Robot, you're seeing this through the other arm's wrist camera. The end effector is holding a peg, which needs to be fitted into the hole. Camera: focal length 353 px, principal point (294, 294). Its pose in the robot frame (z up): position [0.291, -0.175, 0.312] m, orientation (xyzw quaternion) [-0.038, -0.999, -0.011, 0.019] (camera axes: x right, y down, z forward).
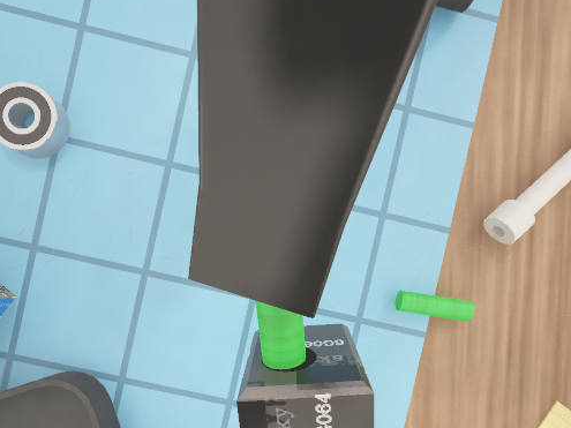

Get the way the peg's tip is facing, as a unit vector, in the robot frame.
[-0.02, 0.95, -0.31]

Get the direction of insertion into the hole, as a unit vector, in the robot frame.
[0.00, 0.96, -0.27]

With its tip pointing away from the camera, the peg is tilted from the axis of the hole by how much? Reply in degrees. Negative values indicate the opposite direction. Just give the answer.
2

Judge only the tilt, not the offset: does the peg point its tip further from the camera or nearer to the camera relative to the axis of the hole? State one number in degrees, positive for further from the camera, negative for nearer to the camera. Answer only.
2

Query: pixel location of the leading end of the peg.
(284, 357)

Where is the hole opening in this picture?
(289, 357)

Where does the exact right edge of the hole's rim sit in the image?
(316, 355)

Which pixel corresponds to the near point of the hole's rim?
(290, 371)

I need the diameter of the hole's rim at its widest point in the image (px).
55

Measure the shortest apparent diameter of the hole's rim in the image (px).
26

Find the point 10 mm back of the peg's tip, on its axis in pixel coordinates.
(280, 315)

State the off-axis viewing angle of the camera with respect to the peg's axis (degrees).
60

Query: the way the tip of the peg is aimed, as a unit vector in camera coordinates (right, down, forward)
[0.08, 0.94, 0.33]

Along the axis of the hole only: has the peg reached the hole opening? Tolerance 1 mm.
yes

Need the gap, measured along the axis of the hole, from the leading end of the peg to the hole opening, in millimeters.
0.4
